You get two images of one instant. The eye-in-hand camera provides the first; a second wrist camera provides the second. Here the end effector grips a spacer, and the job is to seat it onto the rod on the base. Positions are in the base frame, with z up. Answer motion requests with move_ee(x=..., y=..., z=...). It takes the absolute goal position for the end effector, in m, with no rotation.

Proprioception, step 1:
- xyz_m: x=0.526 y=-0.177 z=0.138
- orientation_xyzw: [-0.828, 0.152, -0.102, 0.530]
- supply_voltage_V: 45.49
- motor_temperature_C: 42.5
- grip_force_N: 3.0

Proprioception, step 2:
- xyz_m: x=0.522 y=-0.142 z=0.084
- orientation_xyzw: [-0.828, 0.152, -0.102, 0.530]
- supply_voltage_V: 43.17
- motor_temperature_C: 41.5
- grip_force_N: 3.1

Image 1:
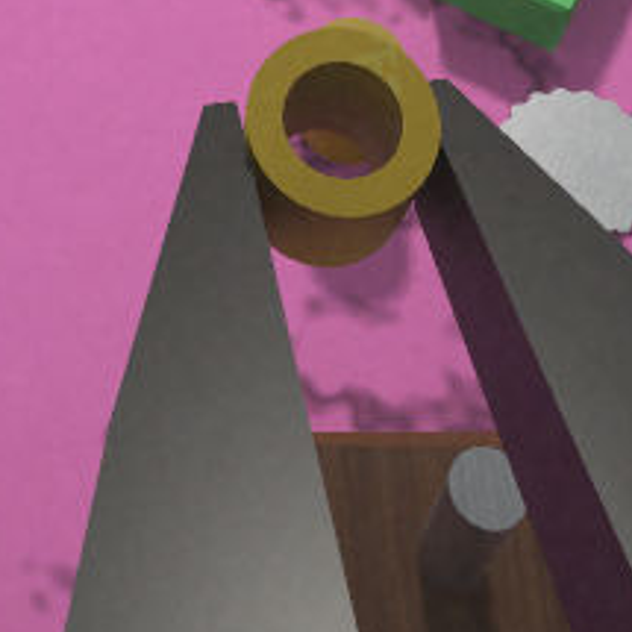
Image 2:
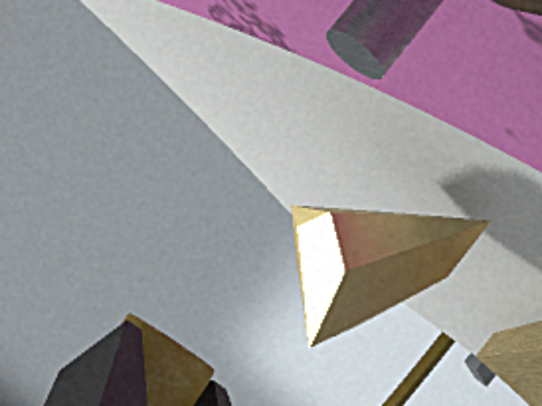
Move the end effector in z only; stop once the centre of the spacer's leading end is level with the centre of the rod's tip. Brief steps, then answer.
Now at x=0.522 y=-0.142 z=0.084
Move by x=0.000 y=0.000 z=-0.047
x: 0.522 + 0.000 = 0.522
y: -0.142 + 0.000 = -0.142
z: 0.084 - 0.047 = 0.037
So: move_ee(x=0.522, y=-0.142, z=0.037)

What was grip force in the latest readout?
3.1 N

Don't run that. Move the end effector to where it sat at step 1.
move_ee(x=0.526, y=-0.177, z=0.138)

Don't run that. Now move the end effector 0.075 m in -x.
move_ee(x=0.447, y=-0.142, z=0.084)
